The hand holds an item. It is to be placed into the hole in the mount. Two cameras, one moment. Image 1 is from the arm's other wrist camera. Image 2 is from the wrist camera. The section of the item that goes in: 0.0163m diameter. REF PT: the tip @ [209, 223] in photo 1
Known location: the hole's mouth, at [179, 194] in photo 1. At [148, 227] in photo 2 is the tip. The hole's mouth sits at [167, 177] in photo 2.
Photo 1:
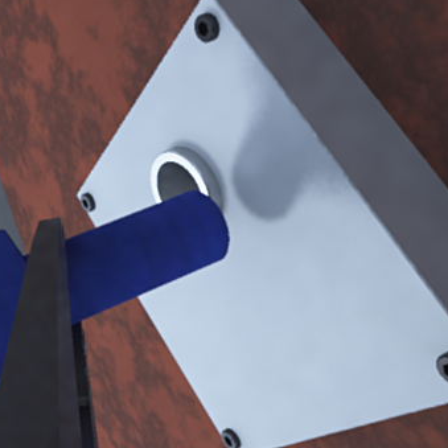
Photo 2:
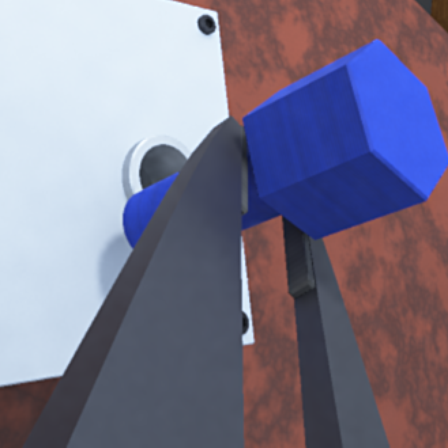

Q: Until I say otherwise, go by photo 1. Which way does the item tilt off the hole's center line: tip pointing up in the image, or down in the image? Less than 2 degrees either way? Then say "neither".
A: Down
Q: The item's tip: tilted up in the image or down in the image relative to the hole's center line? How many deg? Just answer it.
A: Down, 3 degrees
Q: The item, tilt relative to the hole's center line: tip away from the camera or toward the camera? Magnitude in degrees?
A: Toward, 8 degrees
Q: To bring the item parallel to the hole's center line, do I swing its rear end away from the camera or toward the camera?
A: Toward
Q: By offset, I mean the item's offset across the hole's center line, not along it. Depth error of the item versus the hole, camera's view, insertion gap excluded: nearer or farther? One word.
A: nearer
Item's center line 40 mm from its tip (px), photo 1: [42, 292]
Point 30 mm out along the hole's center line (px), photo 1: [77, 240]
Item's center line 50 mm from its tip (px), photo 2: [321, 151]
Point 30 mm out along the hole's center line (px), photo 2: [250, 149]
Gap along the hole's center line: 7 mm
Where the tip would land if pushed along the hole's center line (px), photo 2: [130, 232]
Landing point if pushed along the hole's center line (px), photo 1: [233, 212]
